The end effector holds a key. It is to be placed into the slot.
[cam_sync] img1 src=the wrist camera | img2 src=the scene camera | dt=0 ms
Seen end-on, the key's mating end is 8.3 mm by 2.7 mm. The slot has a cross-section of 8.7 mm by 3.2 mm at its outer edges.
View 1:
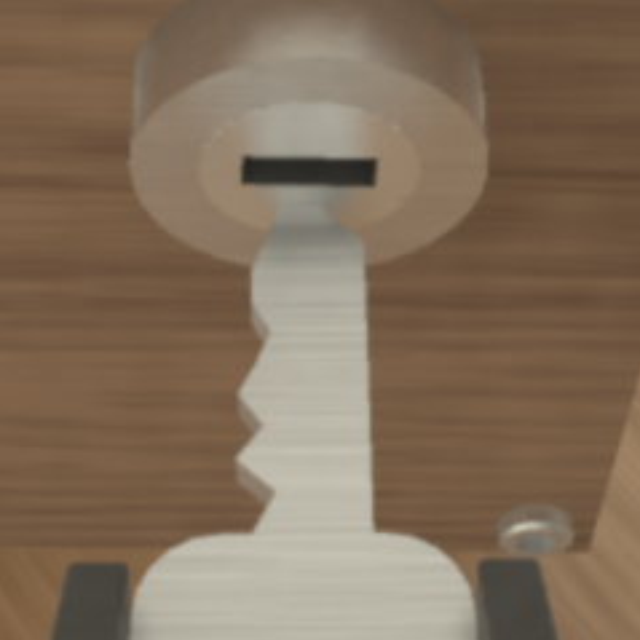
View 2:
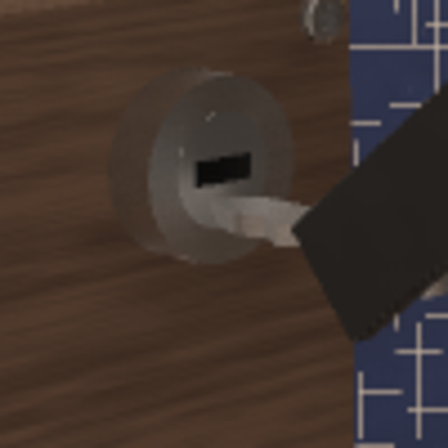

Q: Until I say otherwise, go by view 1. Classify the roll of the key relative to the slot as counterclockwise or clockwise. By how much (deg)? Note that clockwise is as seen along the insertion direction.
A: Counterclockwise, 3°
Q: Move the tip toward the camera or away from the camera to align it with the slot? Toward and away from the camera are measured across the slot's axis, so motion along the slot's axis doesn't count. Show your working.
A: View 1: tip at [299, 217], slot at [309, 171]
View 2: tip at [221, 210], slot at [222, 170]
Let g be the gap along the axis, d the offset away from view 1's camera, and s the offset to the right in view 1
s ≈ -0.7 mm
In view 1 it looks 3.0 mm out along the axis: 0.8 g + 0.6 d = 3.0
In view 2 it looks 4.8 mm across the axis (down is positive): 0.94 d - 0.35 s = 4.8
Solving: g = 0.1 mm, d = 4.8 mm
Answer: Toward
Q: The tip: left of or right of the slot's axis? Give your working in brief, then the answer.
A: Tip at [299, 217], slot at [309, 171]
Gap along the axis ≈ 0.2 mm
Pushed straight in, it lands at [299, 215]
Its miss has a component of 10.3 px left
Scale that way ≈ 15.32 px/mm
Offset = 10.3 / 15.32 = 0.7 mm
Answer: Left
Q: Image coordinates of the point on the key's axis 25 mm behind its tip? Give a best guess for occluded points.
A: [302, 568]
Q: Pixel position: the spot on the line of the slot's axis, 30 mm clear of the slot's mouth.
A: [315, 608]
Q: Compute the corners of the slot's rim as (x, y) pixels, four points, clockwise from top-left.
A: [241, 155], [378, 157], [375, 186], [240, 184]
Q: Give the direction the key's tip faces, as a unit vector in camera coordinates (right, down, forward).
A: [-0.01, -0.74, 0.67]
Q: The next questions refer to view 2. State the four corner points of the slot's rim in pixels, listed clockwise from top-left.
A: [194, 162], [249, 152], [250, 177], [195, 188]
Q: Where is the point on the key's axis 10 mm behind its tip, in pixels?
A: [277, 223]
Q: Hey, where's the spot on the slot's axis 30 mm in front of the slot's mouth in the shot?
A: [396, 207]
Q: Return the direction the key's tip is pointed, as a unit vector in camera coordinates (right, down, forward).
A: [-0.76, -0.16, 0.63]
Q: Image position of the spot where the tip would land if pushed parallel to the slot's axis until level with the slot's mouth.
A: [220, 210]
